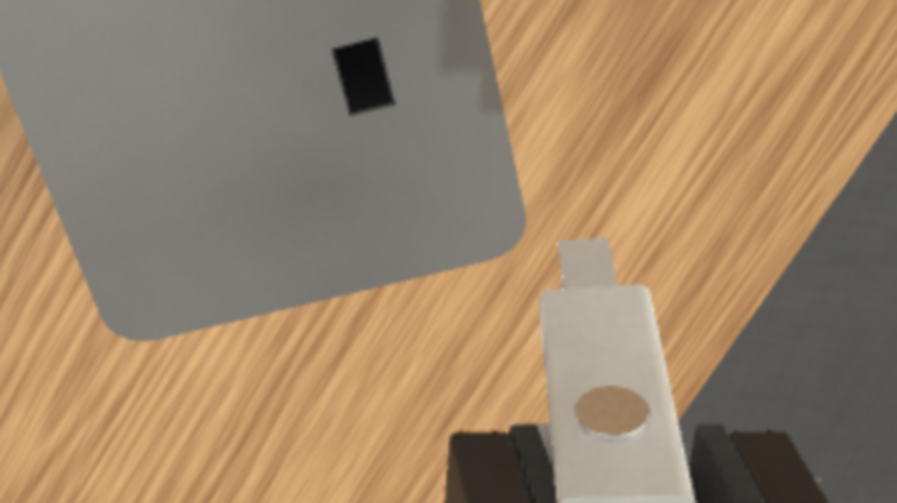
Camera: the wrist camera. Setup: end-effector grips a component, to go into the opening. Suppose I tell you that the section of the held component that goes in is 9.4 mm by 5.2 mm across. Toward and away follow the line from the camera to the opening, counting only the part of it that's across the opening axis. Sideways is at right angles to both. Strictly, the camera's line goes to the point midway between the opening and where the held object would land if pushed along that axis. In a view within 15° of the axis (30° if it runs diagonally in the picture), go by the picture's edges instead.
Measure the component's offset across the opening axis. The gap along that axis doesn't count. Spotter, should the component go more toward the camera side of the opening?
Yes

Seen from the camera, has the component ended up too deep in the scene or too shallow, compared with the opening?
Too deep

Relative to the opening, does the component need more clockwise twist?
No.

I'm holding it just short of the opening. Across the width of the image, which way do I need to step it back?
To the left.

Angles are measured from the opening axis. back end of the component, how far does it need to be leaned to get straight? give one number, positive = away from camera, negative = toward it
+5.5°

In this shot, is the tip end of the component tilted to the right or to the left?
It's tilted to the right.

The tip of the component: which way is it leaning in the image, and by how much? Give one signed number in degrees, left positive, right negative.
-9.7°
